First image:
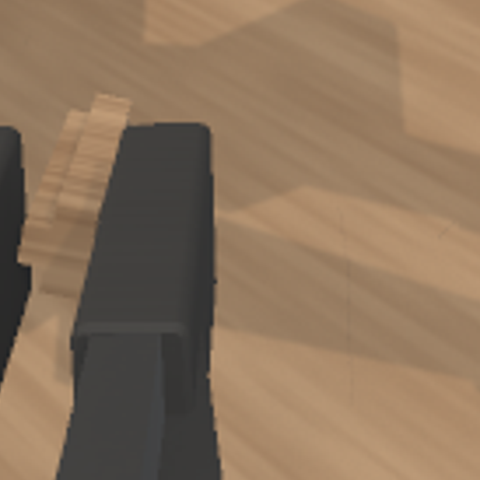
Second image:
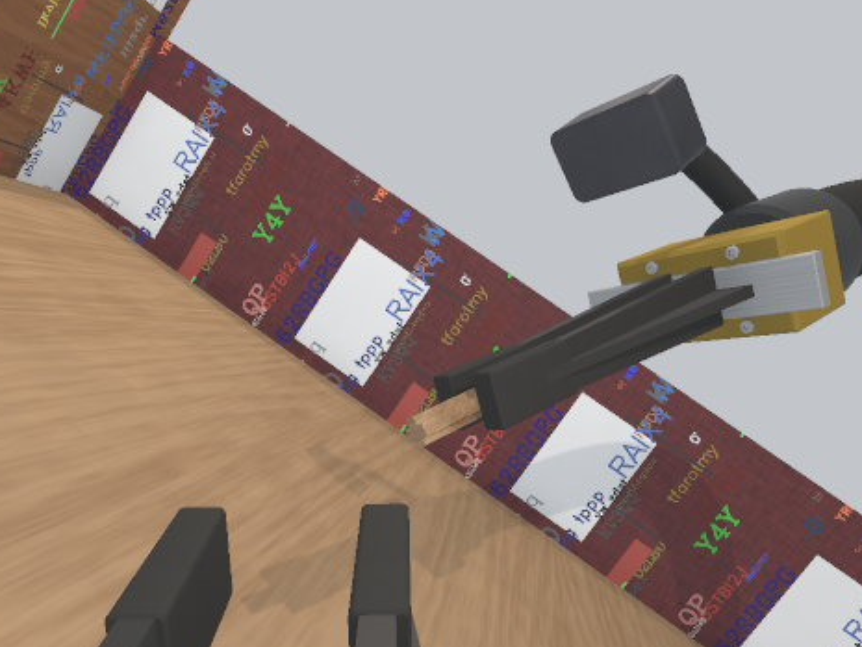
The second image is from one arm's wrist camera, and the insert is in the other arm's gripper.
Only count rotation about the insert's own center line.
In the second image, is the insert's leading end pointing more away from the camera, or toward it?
Toward
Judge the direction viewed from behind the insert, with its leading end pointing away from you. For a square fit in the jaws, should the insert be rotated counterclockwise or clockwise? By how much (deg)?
Counterclockwise, 14°
